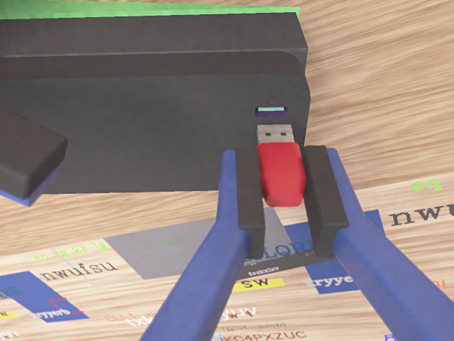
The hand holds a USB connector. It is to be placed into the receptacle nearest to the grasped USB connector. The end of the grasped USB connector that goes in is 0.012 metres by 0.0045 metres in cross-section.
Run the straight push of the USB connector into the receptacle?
Yes. It's lined up and straight, so guide it straight in.
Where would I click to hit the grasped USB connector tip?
(273, 129)
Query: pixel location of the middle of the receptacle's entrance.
(271, 112)
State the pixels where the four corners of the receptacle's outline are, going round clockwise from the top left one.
(255, 107), (287, 106), (286, 117), (254, 117)
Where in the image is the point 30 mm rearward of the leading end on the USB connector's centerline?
(282, 189)
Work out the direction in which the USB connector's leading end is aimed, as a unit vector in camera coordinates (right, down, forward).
[-0.01, -0.69, 0.73]
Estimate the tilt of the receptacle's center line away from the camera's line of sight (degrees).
35 deg
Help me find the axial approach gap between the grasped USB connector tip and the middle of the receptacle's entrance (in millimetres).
10.6 mm
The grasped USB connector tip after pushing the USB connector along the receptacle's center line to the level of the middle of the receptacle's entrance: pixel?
(271, 112)
